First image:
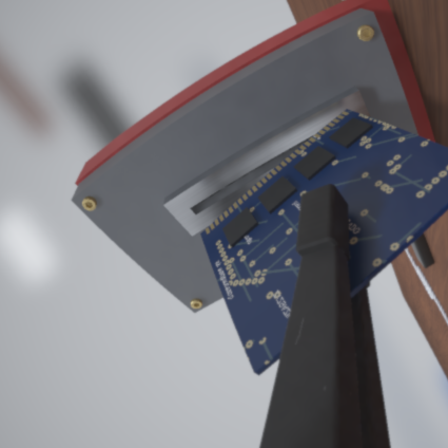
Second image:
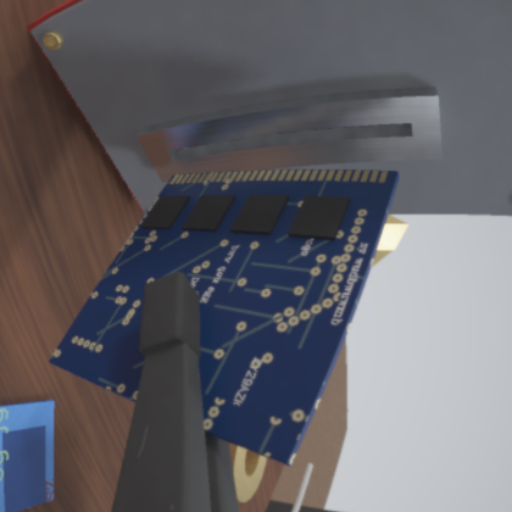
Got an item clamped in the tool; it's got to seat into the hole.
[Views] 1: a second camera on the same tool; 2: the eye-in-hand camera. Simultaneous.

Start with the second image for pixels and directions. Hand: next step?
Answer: Tilt the item's back end 9° right and 10° toward the camera, pivoting on its leading end. Twist it 5° clockwise, as seen from its back end. Shift the item 3 mm toward the camera. Then push it straight in.
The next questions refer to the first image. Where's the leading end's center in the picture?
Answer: (274, 170)
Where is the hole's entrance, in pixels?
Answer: (268, 165)
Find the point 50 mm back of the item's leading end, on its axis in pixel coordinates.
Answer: (349, 242)
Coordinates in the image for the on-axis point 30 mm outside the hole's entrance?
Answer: (284, 214)
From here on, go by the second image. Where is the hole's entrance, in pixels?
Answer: (281, 139)
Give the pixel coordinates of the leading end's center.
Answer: (270, 172)
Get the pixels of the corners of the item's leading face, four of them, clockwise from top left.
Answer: (175, 174), (393, 170), (394, 176), (178, 178)
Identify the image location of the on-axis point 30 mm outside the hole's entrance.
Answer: (257, 218)
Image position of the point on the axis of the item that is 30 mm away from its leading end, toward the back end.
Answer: (215, 268)
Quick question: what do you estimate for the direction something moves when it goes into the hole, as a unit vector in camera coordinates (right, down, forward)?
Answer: [0.32, -0.82, 0.47]
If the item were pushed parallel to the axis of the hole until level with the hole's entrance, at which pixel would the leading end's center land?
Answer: (277, 149)
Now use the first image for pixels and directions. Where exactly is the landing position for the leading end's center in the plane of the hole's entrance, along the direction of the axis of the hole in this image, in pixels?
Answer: (269, 156)
